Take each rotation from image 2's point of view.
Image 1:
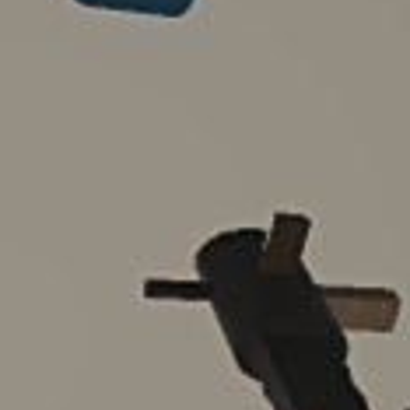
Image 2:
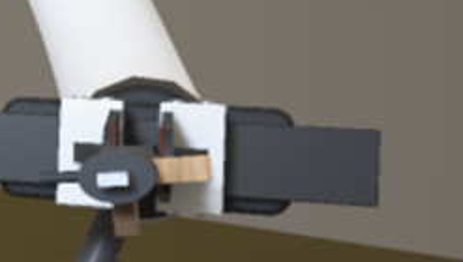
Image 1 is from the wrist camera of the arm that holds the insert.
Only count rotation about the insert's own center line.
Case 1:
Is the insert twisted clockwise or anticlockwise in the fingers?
Anticlockwise
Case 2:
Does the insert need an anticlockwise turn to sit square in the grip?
No
